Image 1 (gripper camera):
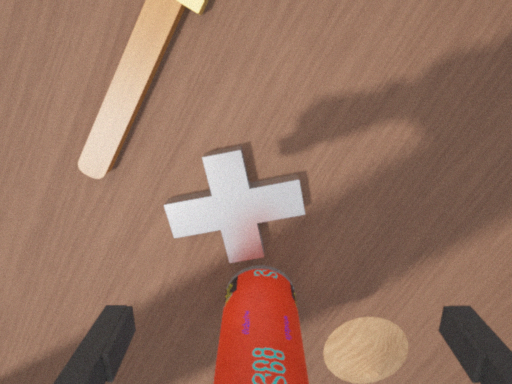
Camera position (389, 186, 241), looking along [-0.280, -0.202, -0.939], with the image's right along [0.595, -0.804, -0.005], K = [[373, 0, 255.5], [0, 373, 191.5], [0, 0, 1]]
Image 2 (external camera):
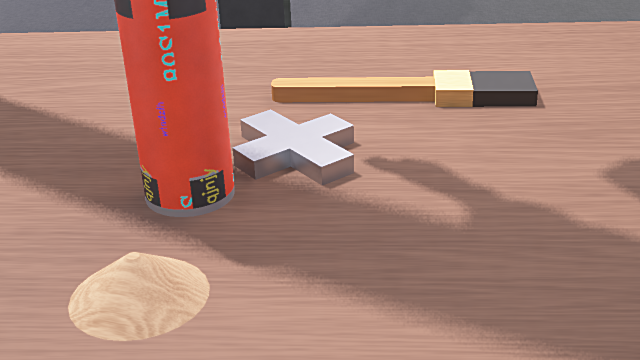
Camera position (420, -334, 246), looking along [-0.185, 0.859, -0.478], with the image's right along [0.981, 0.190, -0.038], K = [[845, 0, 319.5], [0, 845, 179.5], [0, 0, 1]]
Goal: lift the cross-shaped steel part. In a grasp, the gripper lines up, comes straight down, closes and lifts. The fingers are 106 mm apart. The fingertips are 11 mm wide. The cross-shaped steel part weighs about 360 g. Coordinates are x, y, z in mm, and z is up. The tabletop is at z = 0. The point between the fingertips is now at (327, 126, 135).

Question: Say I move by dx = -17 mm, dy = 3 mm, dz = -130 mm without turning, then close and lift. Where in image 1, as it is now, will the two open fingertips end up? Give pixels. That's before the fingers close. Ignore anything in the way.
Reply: (177, 206) and (331, 206)

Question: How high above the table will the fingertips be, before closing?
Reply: 4 mm

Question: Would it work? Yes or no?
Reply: No

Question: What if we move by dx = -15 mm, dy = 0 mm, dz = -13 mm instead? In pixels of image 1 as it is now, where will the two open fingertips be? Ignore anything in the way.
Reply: (126, 319) and (397, 320)

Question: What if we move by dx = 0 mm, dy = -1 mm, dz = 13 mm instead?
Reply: (124, 346) and (461, 346)

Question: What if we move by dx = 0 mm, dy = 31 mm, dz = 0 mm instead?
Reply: (54, 271) and (375, 271)
